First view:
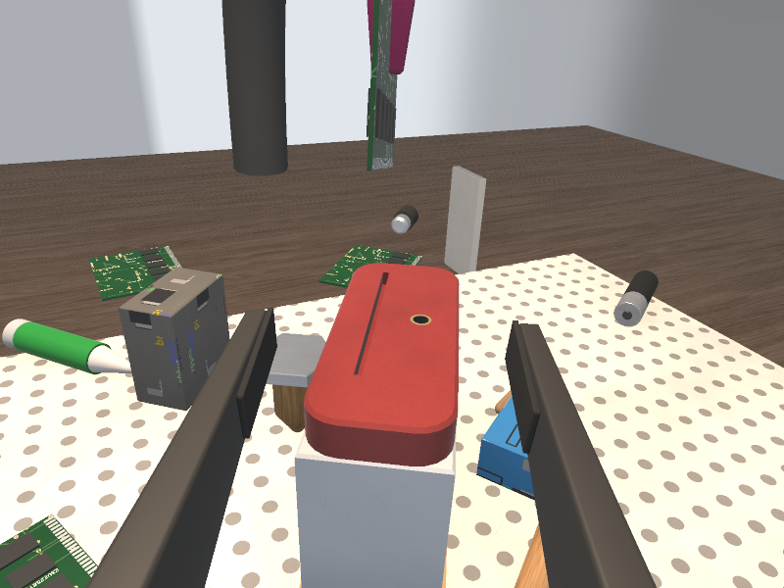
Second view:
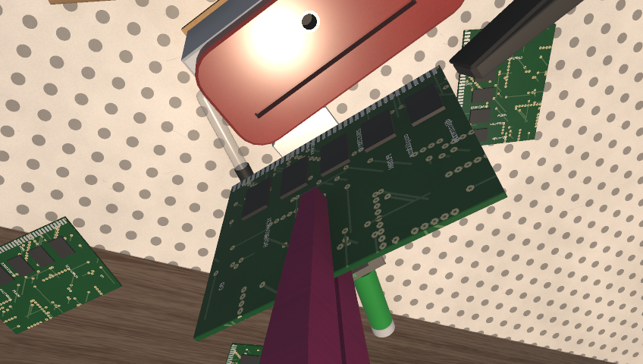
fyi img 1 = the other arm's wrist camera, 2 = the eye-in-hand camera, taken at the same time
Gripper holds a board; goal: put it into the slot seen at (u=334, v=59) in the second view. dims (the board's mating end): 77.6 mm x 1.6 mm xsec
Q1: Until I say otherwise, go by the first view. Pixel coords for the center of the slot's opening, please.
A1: [374, 315]
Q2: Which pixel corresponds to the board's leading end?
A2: [381, 169]
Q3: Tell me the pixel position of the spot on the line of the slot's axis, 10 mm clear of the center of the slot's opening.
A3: [374, 292]
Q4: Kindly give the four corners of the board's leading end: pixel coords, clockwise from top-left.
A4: [367, 170], [388, 167], [392, 168], [372, 170]
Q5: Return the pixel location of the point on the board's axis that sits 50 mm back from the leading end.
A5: [389, 22]
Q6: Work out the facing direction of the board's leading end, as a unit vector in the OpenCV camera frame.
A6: [-0.06, 0.97, 0.23]
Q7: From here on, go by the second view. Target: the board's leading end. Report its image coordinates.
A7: [328, 132]
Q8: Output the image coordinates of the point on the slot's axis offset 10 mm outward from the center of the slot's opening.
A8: [339, 65]
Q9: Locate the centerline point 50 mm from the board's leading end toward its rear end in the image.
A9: [330, 240]
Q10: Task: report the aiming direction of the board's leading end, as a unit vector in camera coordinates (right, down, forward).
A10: [0.00, -0.58, 0.81]
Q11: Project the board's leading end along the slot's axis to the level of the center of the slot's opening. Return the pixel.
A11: [301, 85]
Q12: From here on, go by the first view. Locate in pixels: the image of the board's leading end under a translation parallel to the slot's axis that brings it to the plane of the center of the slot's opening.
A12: [378, 295]
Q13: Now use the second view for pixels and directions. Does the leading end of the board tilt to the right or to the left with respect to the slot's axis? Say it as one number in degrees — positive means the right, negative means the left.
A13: 11
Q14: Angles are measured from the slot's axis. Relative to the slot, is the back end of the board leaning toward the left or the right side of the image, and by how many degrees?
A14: Toward the left side, 11 degrees
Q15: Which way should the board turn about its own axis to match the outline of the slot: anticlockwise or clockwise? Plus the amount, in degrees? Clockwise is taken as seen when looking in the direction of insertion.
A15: Clockwise, 1°
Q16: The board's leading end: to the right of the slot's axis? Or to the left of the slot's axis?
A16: Left
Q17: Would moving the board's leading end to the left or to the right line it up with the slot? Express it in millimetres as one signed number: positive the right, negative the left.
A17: 14
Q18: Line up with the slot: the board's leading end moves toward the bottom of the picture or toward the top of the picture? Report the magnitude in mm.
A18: Up, 10 mm
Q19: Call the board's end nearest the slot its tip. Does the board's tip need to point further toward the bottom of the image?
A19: Yes
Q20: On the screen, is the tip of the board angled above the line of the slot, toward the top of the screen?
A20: Yes
